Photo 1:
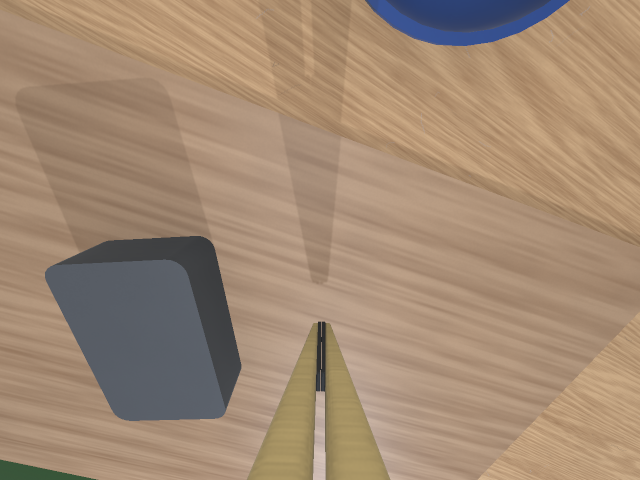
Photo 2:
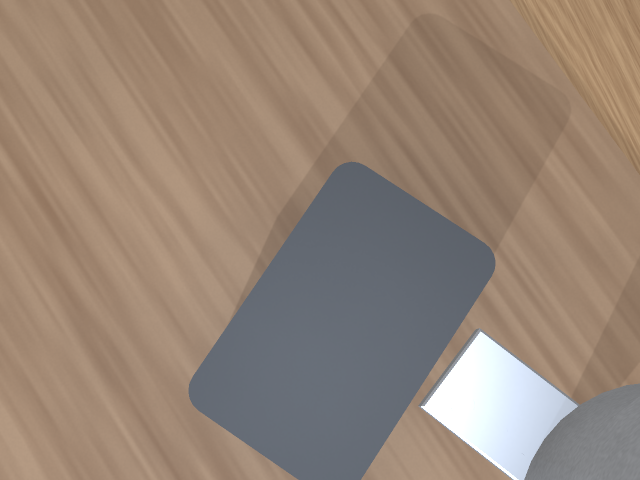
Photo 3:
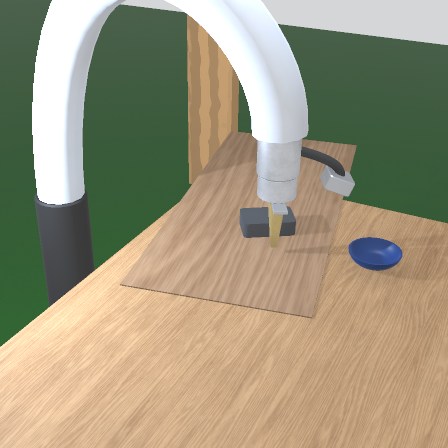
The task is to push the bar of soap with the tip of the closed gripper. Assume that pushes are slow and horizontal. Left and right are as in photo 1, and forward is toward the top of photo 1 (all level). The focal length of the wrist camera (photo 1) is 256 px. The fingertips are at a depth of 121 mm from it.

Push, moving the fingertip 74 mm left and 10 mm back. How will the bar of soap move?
It slides, and turns clockwise by about 15° (seen from above).

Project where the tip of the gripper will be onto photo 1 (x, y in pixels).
(170, 343)

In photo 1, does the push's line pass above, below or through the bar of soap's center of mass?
Below it
